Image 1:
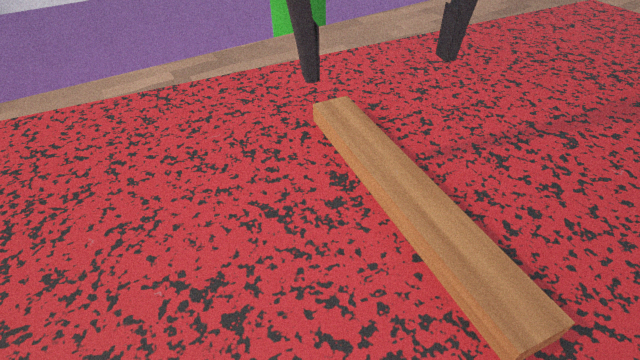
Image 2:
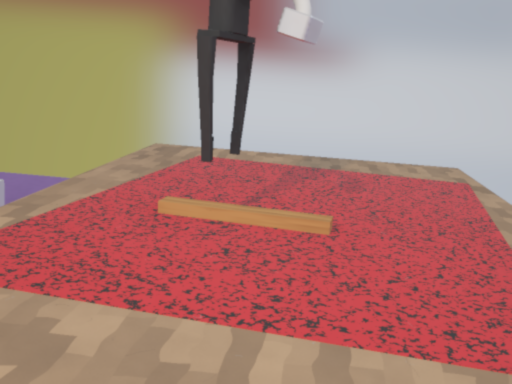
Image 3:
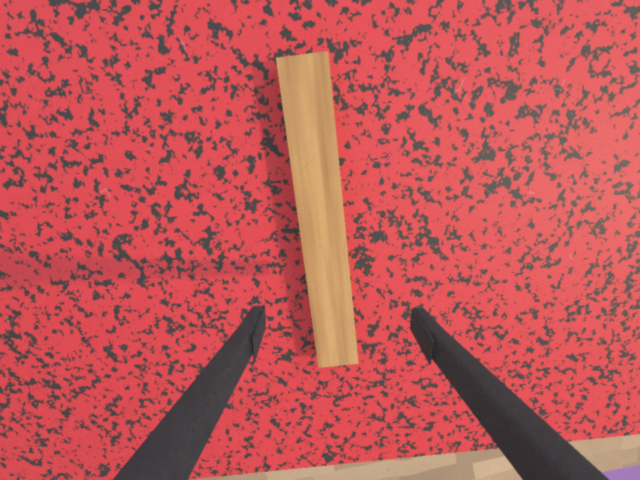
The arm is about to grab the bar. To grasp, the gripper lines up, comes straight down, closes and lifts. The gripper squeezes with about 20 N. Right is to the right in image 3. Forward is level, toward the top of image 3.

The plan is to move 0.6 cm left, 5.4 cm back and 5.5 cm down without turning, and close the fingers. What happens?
It's held firmly, and lifts cleanly.

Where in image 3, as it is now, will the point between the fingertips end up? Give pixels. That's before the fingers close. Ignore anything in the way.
(321, 350)

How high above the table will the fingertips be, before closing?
0.6 cm

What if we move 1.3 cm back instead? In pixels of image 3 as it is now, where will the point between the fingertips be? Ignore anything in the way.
(337, 344)

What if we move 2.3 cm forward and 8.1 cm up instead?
(381, 459)

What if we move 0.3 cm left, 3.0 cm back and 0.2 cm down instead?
(330, 375)
